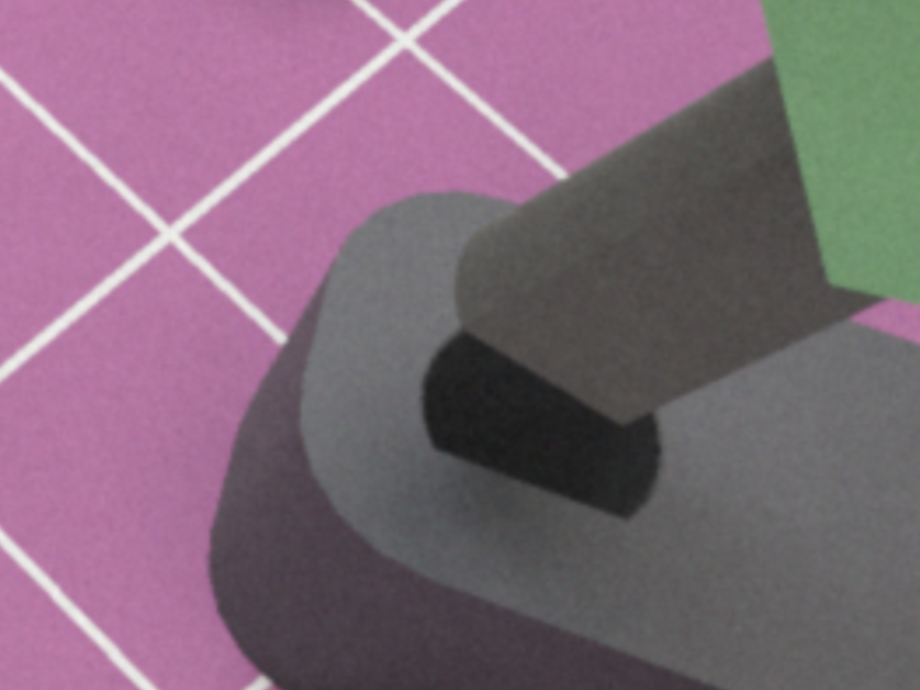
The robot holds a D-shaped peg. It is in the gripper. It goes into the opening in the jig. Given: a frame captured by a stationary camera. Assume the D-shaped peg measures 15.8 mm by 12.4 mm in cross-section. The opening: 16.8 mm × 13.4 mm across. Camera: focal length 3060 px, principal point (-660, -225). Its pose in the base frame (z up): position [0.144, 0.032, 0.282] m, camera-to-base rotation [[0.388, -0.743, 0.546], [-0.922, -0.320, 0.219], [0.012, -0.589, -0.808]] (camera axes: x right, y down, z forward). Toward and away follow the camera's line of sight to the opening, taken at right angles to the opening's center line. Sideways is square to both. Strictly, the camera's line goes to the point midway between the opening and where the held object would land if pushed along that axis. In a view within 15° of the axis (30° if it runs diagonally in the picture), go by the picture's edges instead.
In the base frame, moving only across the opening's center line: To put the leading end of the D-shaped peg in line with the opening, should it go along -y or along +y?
-y
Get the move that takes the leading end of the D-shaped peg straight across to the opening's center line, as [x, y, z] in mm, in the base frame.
[0.0, -3.5, 0.0]
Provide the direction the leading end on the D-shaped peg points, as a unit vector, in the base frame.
[-0.01, 0.29, -0.96]
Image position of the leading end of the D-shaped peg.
(555, 322)
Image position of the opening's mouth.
(542, 421)
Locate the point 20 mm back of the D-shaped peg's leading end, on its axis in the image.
(749, 219)
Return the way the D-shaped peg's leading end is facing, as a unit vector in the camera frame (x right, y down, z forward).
[-0.29, 0.48, 0.83]
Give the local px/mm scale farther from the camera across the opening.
11.7
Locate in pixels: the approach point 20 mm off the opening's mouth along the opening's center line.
(640, 296)
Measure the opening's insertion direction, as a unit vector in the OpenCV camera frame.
[-0.01, 0.59, 0.81]
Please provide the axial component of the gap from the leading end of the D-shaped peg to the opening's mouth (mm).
13.4 mm
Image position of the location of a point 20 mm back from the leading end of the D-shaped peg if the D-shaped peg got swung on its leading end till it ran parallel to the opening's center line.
(659, 183)
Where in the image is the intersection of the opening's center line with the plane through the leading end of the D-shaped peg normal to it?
(606, 340)
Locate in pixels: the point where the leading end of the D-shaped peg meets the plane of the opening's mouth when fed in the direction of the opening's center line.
(494, 404)
